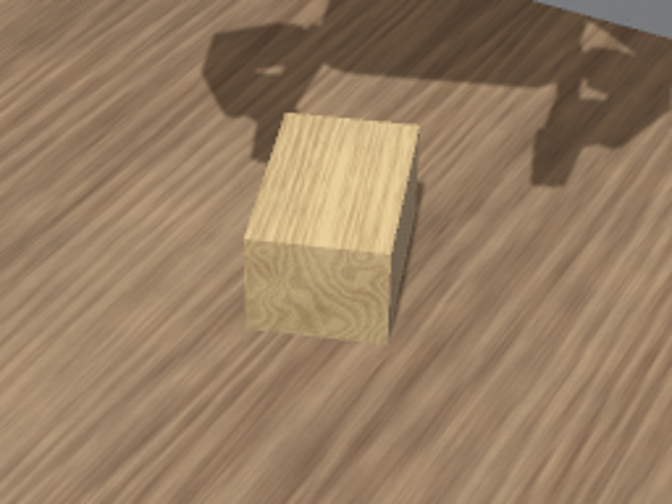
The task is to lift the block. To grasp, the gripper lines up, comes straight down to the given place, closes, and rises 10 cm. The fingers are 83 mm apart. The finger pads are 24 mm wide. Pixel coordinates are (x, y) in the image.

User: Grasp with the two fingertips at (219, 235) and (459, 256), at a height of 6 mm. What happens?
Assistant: It's held firmly, and lifts cleanly.
